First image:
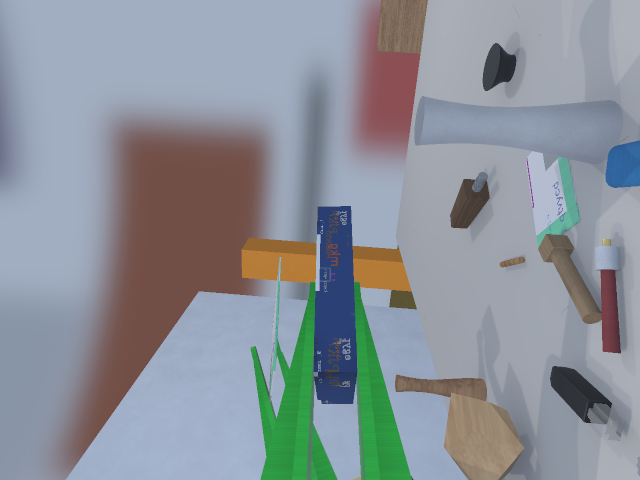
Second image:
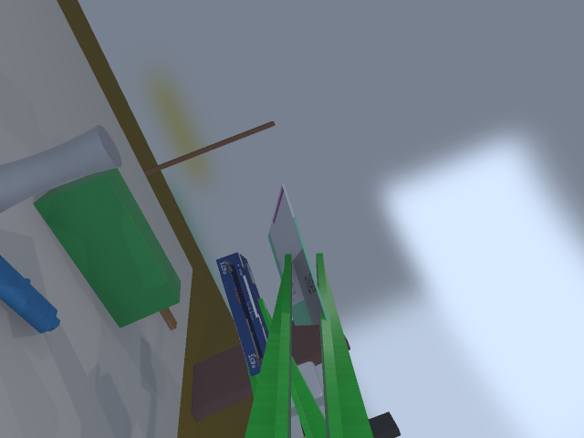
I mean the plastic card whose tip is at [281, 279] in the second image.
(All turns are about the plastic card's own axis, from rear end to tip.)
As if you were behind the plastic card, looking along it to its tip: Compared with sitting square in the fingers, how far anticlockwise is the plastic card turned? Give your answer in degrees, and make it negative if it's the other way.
+17
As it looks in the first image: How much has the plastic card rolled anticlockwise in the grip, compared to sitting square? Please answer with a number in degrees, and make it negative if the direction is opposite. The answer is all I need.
-17
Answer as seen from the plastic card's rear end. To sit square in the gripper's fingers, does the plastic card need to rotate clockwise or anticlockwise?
clockwise
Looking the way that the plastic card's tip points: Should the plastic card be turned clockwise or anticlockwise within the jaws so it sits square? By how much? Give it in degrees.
17° clockwise
